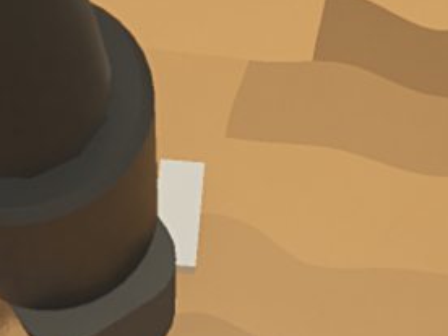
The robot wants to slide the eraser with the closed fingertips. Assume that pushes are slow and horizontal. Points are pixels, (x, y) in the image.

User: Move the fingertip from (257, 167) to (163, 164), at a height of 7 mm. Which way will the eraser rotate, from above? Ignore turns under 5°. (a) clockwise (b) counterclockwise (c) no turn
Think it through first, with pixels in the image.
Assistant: In the image, it goes mostly left.
The center of mass is at (177, 216).
The push's line passes above the center of mass.
Pushing left, above the center of mass, turns it counterclockwise.
Answer: b
